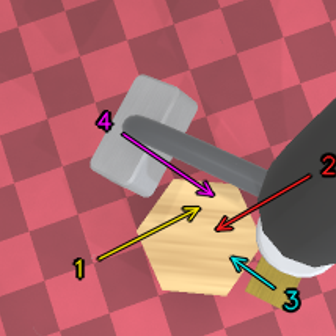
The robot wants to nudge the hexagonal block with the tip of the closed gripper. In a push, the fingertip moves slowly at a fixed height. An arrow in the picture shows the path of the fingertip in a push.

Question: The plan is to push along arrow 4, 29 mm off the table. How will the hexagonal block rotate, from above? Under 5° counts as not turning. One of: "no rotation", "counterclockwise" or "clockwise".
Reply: clockwise
